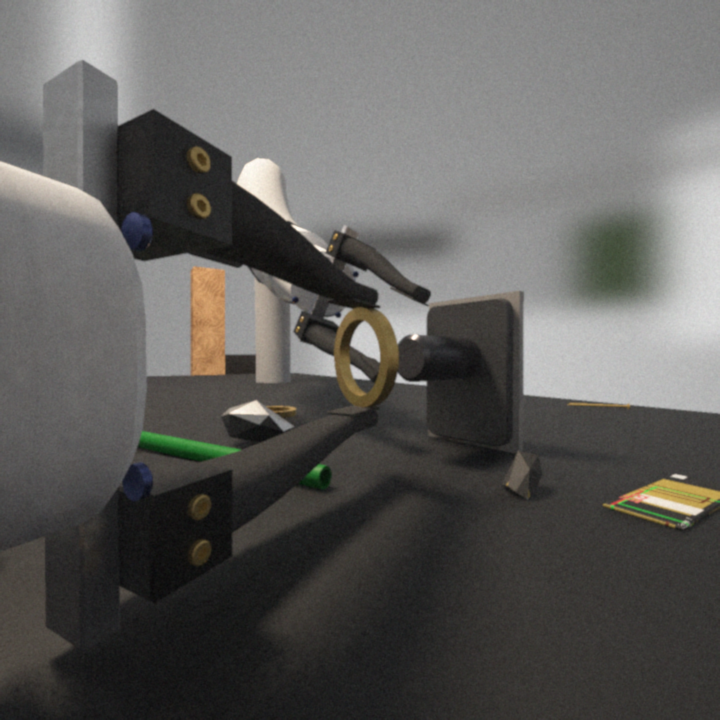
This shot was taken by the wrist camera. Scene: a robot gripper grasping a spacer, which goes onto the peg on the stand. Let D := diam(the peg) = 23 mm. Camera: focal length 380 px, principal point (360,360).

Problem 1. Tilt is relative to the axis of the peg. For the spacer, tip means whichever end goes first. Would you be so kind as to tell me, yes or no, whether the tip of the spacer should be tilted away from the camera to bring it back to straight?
Yes

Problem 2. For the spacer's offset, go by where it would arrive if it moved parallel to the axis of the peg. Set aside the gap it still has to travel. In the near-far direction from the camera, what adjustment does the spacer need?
Move it farther from the camera.
